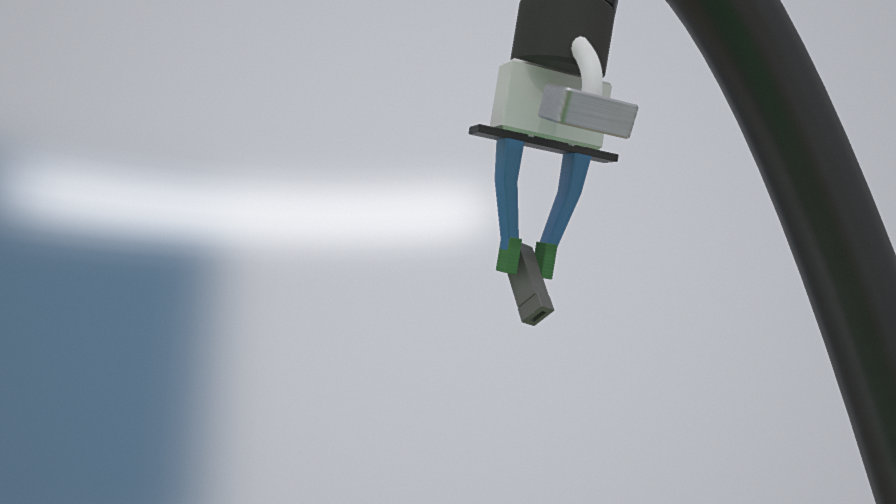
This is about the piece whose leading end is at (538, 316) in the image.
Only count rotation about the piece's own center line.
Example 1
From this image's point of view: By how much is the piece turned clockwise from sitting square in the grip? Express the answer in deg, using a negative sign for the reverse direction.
19

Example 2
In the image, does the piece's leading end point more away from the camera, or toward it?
toward

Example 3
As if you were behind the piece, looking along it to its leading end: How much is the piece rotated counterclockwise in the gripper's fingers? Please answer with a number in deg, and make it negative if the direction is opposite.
19

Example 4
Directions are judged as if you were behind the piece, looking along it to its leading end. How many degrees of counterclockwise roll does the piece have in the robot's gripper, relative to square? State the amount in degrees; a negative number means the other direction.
19

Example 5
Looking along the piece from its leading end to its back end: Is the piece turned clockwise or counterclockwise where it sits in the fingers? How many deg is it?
19° clockwise
